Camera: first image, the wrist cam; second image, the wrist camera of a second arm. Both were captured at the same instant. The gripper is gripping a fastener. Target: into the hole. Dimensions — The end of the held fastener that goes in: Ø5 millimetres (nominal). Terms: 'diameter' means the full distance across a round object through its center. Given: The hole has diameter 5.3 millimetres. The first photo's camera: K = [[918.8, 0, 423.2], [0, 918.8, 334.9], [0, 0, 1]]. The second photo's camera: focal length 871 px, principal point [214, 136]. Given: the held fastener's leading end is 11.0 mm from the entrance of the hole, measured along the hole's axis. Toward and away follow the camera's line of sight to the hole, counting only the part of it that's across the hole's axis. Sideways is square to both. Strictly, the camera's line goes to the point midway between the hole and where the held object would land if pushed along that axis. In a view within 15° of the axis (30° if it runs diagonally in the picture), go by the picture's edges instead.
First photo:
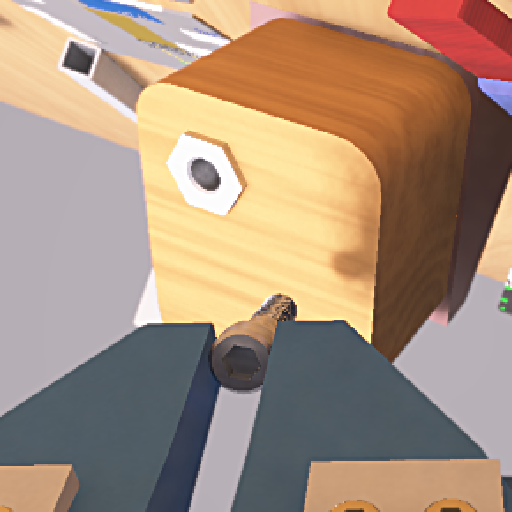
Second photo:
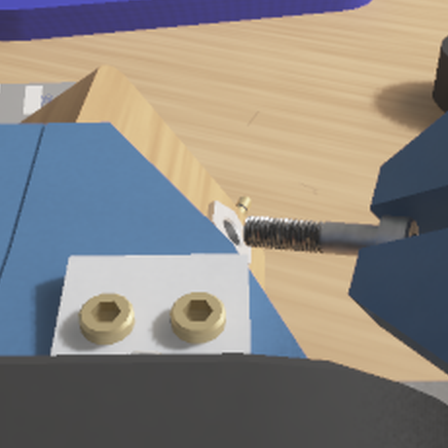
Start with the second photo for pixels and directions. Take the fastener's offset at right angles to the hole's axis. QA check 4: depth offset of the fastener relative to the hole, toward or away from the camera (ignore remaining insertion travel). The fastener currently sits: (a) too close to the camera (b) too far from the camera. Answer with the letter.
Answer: a
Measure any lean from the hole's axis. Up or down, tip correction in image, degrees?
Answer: Down 31°
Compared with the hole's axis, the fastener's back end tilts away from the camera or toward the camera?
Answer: toward
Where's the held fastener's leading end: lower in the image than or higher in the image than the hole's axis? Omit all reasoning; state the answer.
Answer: lower
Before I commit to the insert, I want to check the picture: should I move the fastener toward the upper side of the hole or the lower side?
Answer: Move it toward the upper side in the picture.
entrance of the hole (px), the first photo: [203, 176]
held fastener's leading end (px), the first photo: [280, 310]
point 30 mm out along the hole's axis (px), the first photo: [60, 276]
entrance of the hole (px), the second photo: [233, 231]
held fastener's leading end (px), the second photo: [248, 231]
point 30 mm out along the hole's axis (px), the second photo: [373, 150]
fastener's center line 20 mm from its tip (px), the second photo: [374, 241]
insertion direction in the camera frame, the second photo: [-0.80, 0.50, 0.33]
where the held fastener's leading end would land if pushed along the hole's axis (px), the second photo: [192, 263]
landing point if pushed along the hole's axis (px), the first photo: [319, 271]
